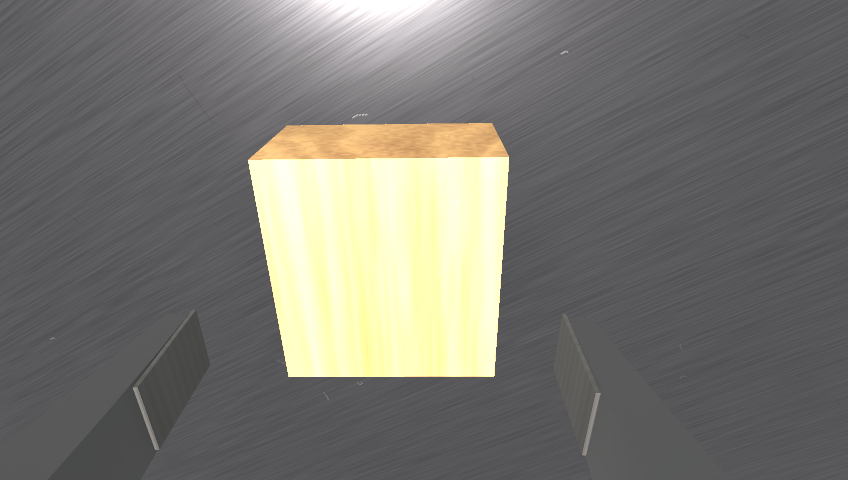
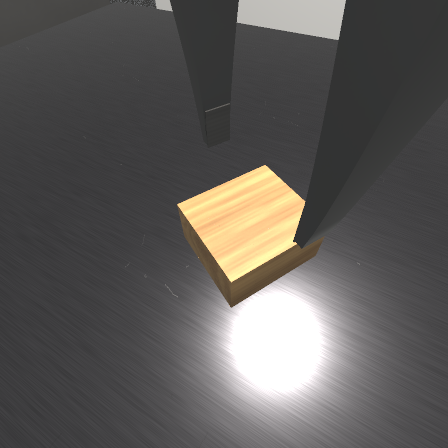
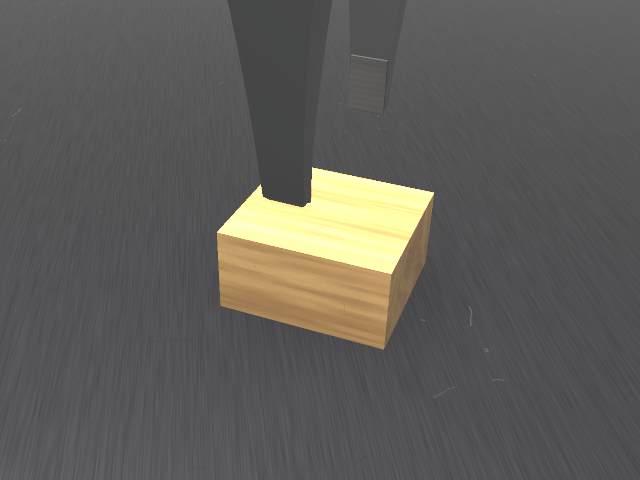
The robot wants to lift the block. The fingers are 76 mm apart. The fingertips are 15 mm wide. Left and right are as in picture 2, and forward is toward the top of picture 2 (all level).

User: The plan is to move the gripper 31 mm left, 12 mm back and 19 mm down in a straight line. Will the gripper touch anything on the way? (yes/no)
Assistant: no
